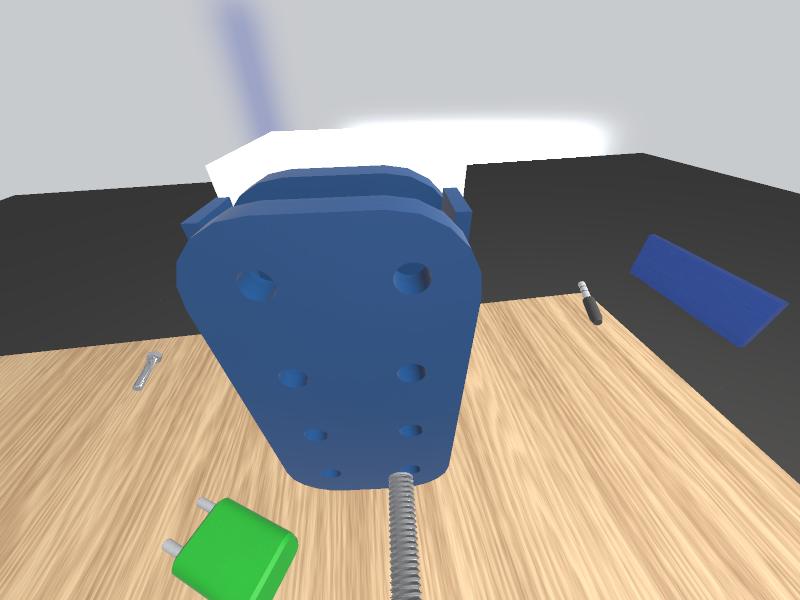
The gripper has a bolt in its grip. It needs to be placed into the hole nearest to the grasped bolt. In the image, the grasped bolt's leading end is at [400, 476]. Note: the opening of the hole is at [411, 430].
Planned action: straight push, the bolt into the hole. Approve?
No. Shift the bolt 3.5 mm right and 7.3 mm farther from the camera. Then slide it straight in.

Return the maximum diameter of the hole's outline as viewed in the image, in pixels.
23

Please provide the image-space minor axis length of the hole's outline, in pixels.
12

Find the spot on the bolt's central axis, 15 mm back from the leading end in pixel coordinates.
[404, 558]

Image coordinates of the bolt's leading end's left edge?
[388, 477]

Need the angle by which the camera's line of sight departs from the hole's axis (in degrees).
62

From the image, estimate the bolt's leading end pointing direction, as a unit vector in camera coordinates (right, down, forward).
[-0.03, -0.62, 0.78]

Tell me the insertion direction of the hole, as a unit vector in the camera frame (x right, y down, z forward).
[-0.03, -0.62, 0.78]

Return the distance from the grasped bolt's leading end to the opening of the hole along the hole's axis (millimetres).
15.1

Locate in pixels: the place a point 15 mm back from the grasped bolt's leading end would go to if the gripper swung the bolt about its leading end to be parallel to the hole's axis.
[404, 558]

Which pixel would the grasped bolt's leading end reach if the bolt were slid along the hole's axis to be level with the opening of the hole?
[398, 418]
